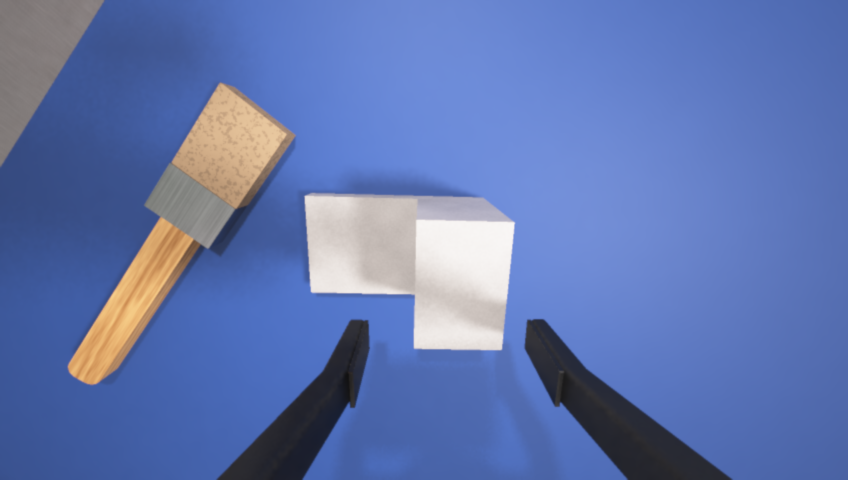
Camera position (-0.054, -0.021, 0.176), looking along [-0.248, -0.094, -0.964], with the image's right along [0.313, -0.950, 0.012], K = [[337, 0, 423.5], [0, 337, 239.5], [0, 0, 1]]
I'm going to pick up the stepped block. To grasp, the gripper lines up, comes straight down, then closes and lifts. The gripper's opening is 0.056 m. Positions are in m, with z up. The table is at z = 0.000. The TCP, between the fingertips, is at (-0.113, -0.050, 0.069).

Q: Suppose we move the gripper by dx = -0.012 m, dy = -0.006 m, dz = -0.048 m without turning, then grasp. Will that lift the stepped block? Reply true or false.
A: true

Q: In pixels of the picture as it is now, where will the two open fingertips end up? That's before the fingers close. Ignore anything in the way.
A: (387, 305) and (498, 305)

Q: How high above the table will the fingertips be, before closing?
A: 0.021 m
